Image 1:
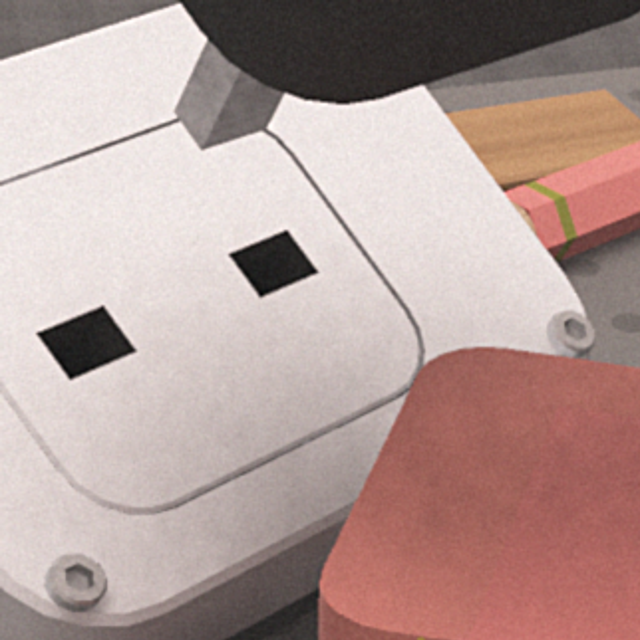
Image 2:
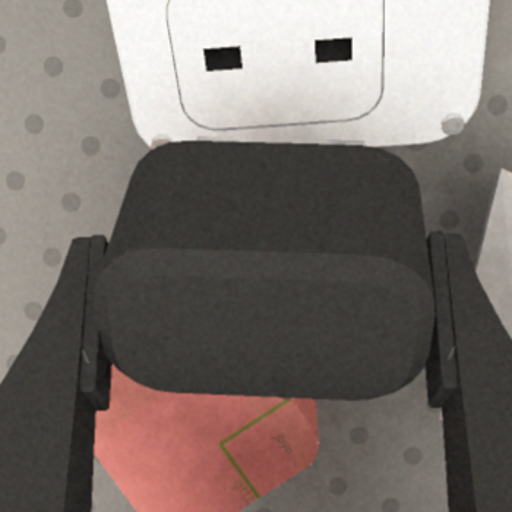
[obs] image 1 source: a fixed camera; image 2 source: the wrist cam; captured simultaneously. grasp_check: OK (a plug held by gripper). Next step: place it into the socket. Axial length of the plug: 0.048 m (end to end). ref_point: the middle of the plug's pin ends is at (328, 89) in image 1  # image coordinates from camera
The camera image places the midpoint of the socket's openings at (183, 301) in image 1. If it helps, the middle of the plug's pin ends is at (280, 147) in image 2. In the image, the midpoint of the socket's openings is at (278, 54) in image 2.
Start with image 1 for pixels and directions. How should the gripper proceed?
Swing the plug's tail end 5.2 degrees to the right, pivoting on its tip. Twist it 4.2 degrees anticlockwise, as seen from its tail end. Shift the plug 0.5 mm to the right. Then guide it straight in.
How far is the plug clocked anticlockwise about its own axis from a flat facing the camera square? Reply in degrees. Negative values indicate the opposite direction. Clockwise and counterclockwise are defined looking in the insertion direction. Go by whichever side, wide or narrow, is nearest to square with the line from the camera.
-34.5
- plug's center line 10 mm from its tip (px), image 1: (369, 12)
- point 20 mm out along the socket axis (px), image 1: (272, 179)
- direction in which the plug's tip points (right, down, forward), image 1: [-0.46, 0.50, 0.73]
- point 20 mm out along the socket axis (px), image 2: (280, 109)
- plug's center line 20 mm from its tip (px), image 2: (273, 215)
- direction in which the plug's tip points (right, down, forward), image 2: [0.06, -0.63, 0.77]
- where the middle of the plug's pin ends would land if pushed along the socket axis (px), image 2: (277, 52)
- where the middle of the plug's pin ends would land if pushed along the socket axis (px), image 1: (178, 297)
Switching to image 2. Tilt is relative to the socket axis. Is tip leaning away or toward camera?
away
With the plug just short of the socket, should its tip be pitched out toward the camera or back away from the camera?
Out toward the camera
